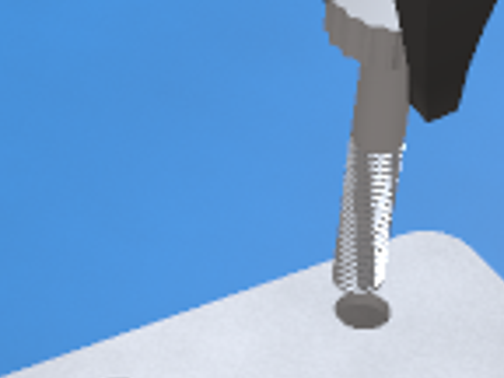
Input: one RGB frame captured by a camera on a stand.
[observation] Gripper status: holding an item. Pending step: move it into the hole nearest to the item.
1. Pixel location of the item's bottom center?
(356, 278)

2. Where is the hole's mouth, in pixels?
(362, 310)

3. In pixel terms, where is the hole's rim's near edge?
(359, 329)

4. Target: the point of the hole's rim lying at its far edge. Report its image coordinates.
(365, 291)

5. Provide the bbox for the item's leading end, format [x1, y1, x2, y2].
[331, 262, 382, 295]

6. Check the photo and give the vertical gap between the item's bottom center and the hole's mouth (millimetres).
2

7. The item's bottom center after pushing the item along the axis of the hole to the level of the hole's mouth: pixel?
(355, 290)

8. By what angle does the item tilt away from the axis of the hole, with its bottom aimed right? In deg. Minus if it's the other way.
0

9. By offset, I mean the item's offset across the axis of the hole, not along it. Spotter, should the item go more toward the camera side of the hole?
Yes

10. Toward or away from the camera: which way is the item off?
Away from the camera
